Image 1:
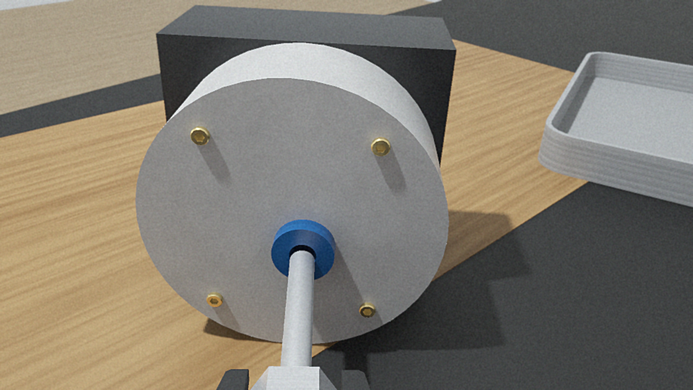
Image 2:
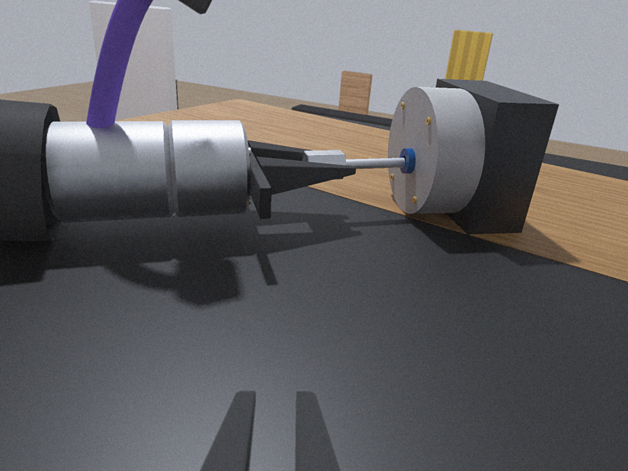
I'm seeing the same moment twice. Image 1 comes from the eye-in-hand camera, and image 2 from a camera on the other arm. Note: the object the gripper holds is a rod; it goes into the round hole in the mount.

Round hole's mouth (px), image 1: [302, 256]
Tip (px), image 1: [302, 260]
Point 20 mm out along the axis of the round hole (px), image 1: [292, 306]
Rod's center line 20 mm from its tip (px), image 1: [299, 312]
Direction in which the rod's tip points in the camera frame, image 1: [-0.02, -0.49, 0.87]
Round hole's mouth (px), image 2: [403, 160]
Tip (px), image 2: [403, 162]
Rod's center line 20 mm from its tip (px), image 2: [375, 163]
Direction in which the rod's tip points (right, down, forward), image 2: [0.96, -0.07, 0.27]
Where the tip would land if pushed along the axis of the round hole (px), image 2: [403, 162]
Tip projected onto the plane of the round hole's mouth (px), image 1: [302, 259]
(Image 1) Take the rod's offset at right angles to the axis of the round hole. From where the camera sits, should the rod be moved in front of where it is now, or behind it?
in front
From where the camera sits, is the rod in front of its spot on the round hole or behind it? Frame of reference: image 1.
behind
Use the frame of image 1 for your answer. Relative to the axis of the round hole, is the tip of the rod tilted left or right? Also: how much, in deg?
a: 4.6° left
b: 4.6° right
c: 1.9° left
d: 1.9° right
a
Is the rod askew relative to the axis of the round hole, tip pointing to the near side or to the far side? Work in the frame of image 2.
Far side
